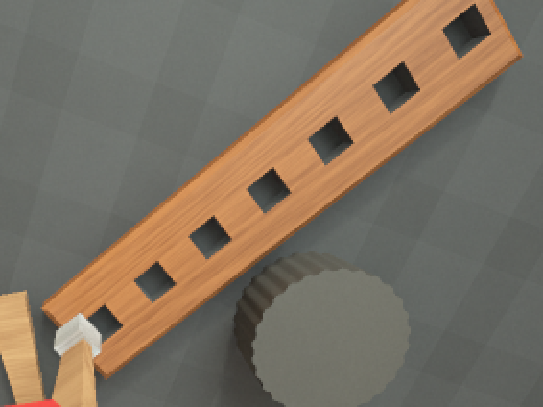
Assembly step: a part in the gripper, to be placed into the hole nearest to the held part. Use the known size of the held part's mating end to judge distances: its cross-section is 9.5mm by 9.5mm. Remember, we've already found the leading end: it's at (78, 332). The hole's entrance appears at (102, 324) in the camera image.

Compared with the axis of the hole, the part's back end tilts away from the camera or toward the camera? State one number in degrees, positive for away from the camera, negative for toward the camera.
+8
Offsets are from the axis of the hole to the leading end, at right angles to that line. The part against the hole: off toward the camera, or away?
toward the camera
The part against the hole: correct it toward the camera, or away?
away
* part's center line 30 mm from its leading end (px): (74, 384)
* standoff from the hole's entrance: 14.4 mm
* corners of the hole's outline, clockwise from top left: (81, 322), (104, 304), (123, 326), (100, 344)
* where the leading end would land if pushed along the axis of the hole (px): (80, 318)
